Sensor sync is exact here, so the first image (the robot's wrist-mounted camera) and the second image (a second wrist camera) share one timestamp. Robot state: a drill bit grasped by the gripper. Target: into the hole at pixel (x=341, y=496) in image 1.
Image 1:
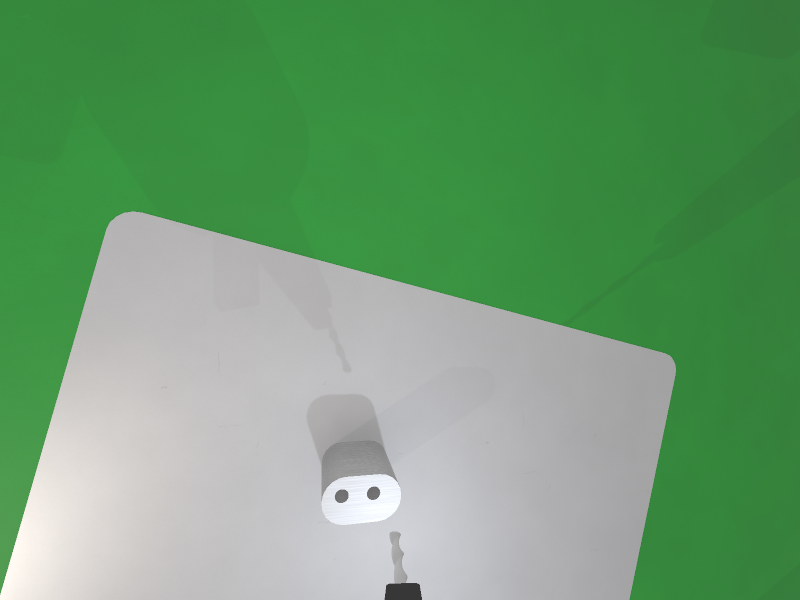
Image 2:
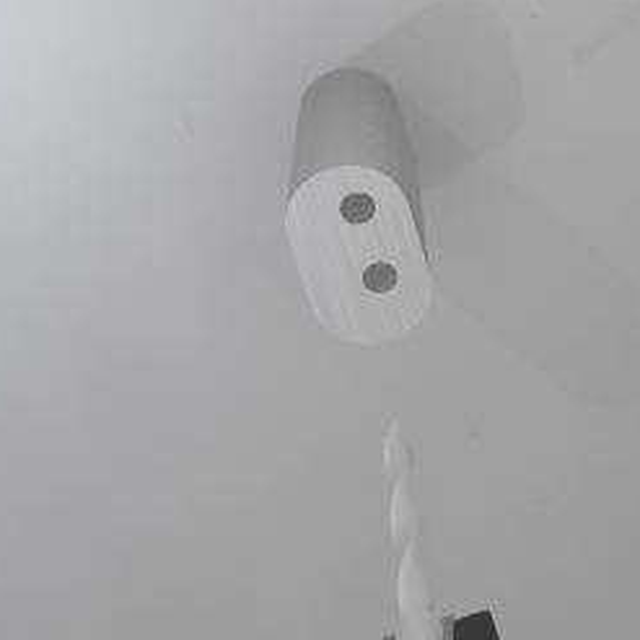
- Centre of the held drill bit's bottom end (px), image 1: (395, 534)
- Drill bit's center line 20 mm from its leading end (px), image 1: (400, 573)
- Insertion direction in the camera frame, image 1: [-0.22, -0.01, 0.98]
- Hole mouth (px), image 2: (357, 208)
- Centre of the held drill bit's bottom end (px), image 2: (396, 433)
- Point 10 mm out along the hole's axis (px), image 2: (357, 247)
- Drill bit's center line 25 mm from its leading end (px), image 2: (415, 592)
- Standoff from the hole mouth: 27.9 mm
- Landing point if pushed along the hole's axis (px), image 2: (388, 295)
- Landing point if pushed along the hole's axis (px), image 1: (382, 491)

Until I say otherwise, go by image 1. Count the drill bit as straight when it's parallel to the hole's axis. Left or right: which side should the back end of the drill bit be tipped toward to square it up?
Right

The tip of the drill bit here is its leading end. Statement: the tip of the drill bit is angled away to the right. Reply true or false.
true

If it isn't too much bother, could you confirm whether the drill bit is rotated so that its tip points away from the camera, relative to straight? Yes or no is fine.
Yes

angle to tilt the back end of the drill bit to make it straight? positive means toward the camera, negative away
-6°

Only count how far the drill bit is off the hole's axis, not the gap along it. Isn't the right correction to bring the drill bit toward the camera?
Yes

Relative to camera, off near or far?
Far

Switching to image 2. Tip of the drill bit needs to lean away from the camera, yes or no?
No

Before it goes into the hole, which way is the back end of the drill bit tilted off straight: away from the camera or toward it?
The back end is tilted 8° toward the camera.
